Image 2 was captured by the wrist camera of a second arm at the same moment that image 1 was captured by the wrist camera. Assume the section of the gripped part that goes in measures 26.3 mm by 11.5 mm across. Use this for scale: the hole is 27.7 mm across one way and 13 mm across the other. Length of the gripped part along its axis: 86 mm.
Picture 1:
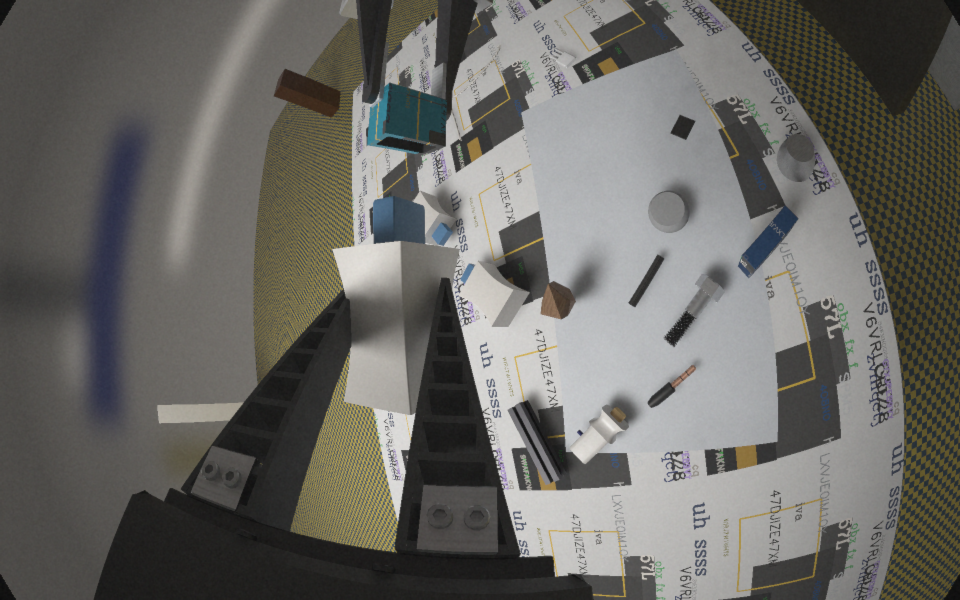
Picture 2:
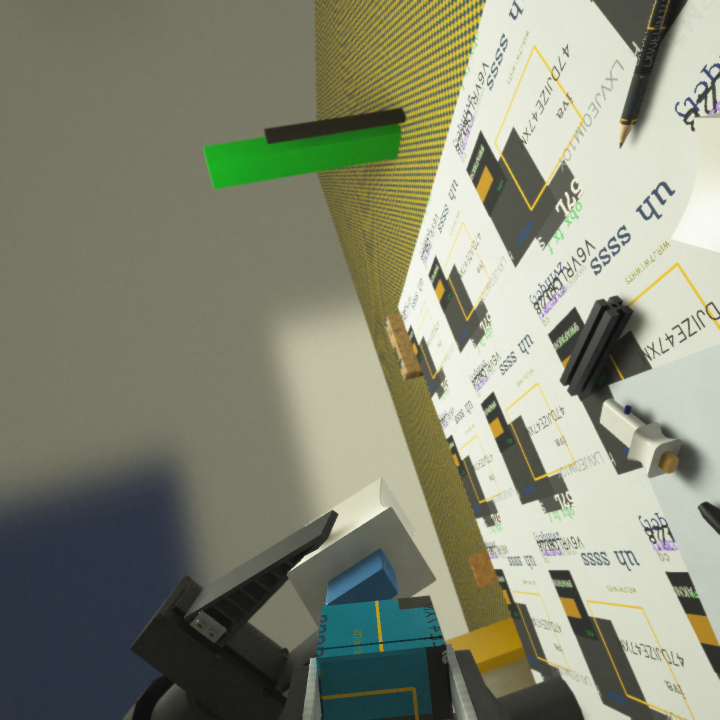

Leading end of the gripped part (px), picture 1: [400, 202]
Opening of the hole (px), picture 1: [406, 145]
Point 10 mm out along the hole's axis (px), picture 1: [405, 164]
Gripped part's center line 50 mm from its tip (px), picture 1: [403, 312]
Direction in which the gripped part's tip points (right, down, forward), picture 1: [-0.03, -1.00, -0.07]
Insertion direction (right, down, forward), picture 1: [0.00, -0.99, -0.10]
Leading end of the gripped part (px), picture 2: [362, 599]
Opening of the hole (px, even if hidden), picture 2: [379, 631]
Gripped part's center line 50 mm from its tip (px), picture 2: [360, 552]
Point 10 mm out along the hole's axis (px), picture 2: [377, 614]
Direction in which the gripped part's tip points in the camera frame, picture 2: [0.00, -0.07, -1.00]
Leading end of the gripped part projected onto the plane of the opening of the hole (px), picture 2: [364, 647]
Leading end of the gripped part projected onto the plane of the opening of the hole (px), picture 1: [402, 140]
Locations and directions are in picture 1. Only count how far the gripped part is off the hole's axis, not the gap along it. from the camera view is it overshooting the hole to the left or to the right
to the left
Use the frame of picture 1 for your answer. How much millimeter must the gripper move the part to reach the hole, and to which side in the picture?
2 mm to the right
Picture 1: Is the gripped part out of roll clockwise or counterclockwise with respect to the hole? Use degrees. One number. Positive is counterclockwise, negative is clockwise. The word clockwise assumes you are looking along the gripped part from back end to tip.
-26
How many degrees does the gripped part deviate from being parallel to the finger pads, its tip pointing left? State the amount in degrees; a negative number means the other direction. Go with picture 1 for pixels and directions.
3
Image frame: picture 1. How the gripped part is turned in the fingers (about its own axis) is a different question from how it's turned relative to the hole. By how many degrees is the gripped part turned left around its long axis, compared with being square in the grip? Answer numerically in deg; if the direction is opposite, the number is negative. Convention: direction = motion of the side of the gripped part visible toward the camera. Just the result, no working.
21
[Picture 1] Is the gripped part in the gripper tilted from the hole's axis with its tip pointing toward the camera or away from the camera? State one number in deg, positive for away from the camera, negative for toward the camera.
2
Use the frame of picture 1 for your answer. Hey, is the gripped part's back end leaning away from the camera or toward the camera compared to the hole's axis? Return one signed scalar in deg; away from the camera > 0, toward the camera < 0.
-2
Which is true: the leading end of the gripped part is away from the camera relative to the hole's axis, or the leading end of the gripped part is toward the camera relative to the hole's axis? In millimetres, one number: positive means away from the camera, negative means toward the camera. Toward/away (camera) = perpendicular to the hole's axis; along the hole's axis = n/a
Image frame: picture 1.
-6
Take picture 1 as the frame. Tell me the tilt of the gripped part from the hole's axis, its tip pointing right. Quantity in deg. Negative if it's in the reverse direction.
-1
